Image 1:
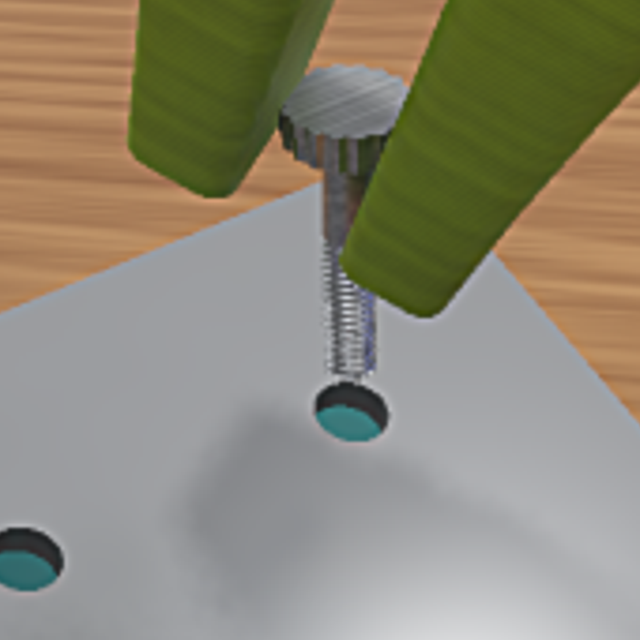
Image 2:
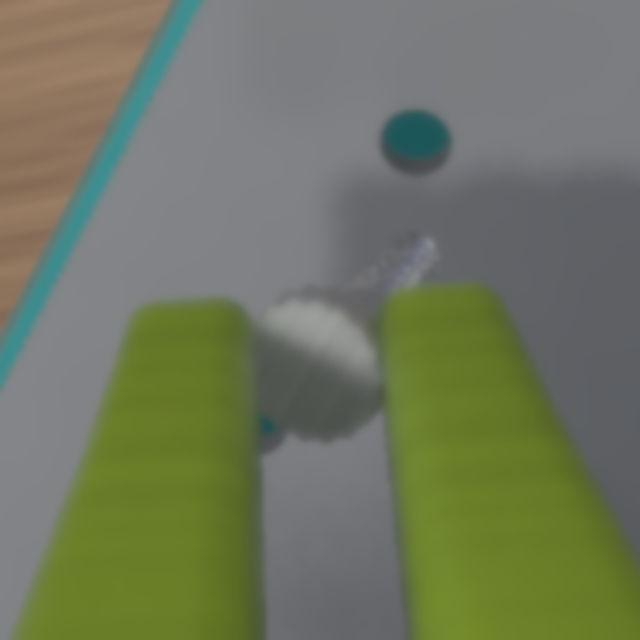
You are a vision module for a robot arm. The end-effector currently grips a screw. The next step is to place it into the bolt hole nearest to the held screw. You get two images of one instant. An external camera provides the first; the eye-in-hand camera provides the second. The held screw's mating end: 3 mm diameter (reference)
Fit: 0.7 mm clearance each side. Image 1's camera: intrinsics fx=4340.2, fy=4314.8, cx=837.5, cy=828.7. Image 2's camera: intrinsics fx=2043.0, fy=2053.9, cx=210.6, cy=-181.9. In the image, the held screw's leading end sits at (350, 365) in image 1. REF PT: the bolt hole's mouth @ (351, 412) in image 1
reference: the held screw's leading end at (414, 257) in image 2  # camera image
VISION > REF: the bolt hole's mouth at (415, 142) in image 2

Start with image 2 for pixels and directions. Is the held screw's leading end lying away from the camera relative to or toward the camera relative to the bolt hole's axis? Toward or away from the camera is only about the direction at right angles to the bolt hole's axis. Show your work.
Image 2: tip at (414, 257), bolt hole at (415, 142)
Image 1: tip at (350, 365), bolt hole at (351, 412)
Let g be the gap along the axis, d the offset away from image 2's camera, and s the offset to the right in image 2
s ≈ 0.3 mm
In image 2 it looks 6.3 mm out along the axis: 0.43 g + 0.9 d = 6.3
In image 1 it looks 2.4 mm out along the axis: 0.64 g - 0.73 d - 0.24 s = 2.4
Solving: g = 7.7 mm, d = 3.3 mm
Final answer: away
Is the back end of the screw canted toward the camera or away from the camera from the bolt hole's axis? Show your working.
Tip at (414, 257)
10 mm back along its center line: (357, 320)
If it were straight, that would be at (409, 353)
The difference has a component of 23.6 px toward the camera
At about 17.28 px/mm, that's 23.6 / 17.28 = 1.4 mm
Its back end leans asin(1.4 / 10) = 8° that way, so its tip points away from the camera
Final answer: toward
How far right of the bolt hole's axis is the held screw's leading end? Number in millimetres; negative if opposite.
+0.3
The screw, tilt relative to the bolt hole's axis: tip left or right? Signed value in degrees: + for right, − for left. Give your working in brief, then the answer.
Tip at (414, 257)
10 mm back along its center line: (357, 320)
If it were straight, that would be at (409, 353)
The difference has a component of 53.5 px left
At about 19.55 px/mm, that's 53.5 / 19.55 = 2.7 mm
Its back end leans asin(2.7 / 10) = 16° that way, so its tip points right
Final answer: +16
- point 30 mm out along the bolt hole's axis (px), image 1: (450, 53)
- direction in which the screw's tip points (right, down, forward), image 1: [-0.07, 0.74, 0.67]
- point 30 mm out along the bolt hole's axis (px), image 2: (397, 434)
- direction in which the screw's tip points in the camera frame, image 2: [0.38, -0.13, 0.91]
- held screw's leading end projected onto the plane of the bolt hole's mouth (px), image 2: (417, 193)
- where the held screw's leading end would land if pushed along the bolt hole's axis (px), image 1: (327, 450)
